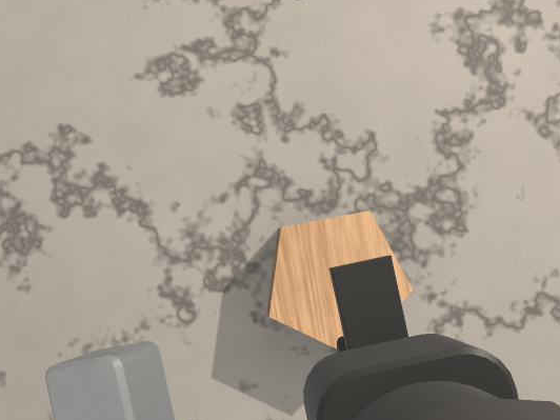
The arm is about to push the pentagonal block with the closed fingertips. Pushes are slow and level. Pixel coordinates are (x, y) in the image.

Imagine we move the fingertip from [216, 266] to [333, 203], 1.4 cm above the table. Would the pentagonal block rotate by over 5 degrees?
Yes.

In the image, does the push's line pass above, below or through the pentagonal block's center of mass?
Above it

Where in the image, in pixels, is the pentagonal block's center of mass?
[333, 279]

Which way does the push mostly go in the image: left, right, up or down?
right
